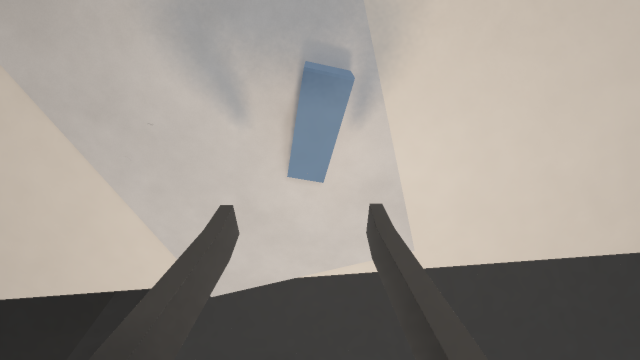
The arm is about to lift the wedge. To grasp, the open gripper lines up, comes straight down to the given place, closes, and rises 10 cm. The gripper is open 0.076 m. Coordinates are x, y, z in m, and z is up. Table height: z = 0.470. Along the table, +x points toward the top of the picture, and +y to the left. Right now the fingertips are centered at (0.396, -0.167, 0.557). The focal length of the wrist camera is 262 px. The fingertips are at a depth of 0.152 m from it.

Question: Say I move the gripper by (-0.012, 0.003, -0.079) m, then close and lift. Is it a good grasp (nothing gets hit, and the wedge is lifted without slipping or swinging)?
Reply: No
